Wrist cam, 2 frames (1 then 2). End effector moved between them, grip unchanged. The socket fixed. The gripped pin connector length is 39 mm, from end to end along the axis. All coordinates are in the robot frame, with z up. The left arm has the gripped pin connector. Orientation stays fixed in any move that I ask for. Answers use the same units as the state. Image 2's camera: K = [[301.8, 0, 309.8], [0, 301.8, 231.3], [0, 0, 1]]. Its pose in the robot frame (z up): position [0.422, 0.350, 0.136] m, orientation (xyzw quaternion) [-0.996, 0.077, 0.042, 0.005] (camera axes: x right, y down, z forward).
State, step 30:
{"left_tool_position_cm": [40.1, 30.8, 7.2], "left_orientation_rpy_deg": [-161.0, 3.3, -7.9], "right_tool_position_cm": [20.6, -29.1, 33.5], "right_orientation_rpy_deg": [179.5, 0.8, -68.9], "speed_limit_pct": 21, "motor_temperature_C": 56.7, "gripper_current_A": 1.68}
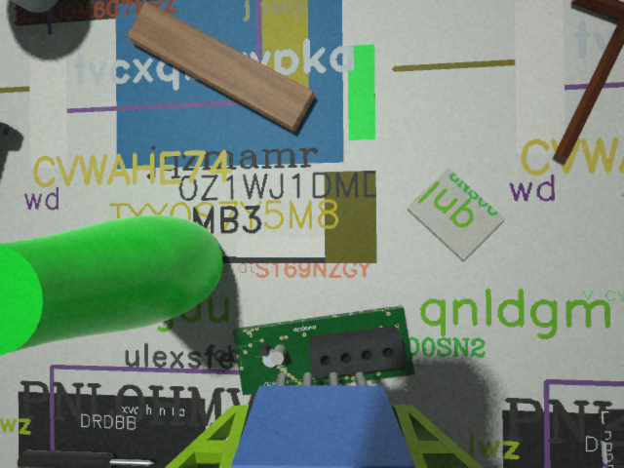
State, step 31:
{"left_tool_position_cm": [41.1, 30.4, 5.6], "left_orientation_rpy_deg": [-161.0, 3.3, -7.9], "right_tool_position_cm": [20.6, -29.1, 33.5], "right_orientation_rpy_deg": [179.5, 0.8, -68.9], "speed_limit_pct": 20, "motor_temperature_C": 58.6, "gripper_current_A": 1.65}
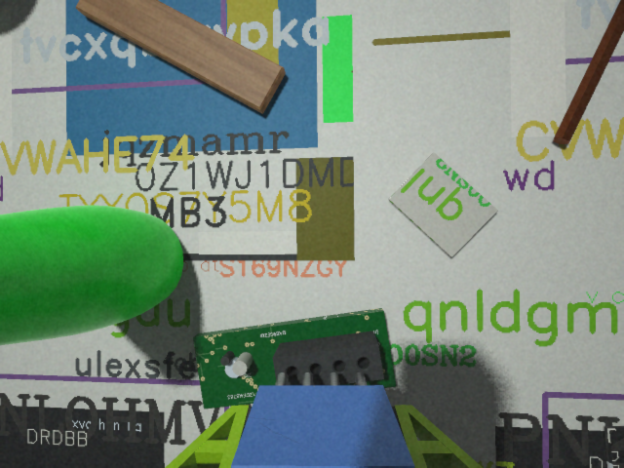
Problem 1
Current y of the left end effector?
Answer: 30.4
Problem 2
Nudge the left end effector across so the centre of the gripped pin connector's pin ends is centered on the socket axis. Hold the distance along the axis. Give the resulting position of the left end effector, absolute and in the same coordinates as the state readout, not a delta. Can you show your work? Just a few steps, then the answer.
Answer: Now at [41.1, 30.4, 5.6]
Move by [0.2, -0.1, 0.0]
x: 41.1 + 0.2 = 41.3
y: 30.4 - 0.1 = 30.3
z: 5.6 + 0.0 = 5.6
Answer: [41.3, 30.3, 5.6]
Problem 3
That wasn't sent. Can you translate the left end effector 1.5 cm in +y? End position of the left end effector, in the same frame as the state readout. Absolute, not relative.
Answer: [41.1, 31.9, 5.6]
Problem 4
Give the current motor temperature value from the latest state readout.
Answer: 58.6 C
